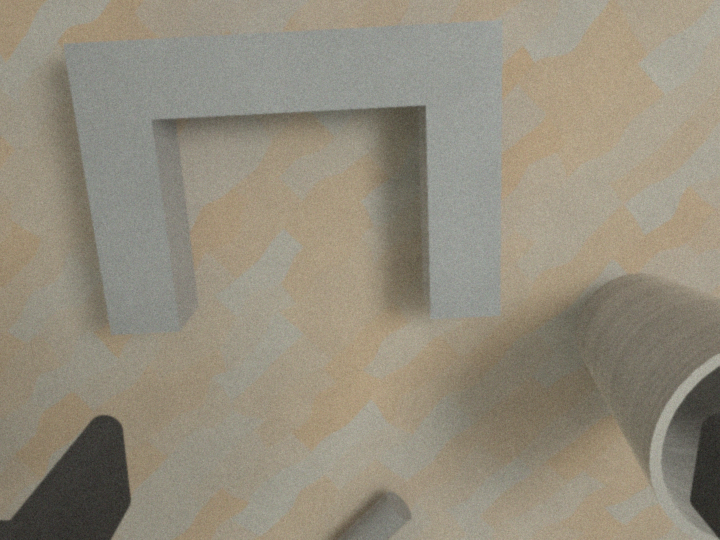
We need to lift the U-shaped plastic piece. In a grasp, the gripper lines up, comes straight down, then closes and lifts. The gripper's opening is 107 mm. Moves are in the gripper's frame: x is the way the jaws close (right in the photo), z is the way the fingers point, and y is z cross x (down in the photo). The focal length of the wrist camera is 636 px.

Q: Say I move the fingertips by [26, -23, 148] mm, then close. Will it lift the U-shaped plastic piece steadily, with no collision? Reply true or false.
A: true

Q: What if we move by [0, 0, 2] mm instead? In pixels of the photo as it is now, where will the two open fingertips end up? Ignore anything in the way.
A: [132, 457] and [687, 455]

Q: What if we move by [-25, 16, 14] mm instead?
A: [43, 491] and [537, 489]

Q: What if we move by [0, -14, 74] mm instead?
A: [210, 282] and [573, 281]
